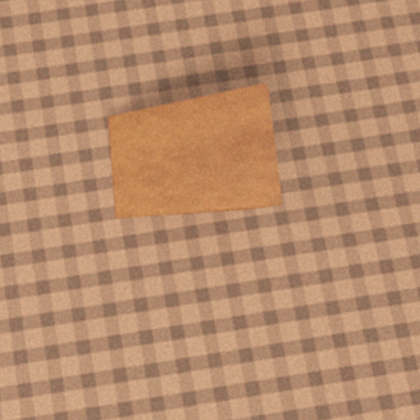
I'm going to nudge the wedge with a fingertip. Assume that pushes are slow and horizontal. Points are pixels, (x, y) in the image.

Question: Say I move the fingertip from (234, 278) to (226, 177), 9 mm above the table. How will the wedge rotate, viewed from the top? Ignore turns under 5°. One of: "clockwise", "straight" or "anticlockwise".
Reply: anticlockwise

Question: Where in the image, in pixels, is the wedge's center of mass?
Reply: (201, 157)

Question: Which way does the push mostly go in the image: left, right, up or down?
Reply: up
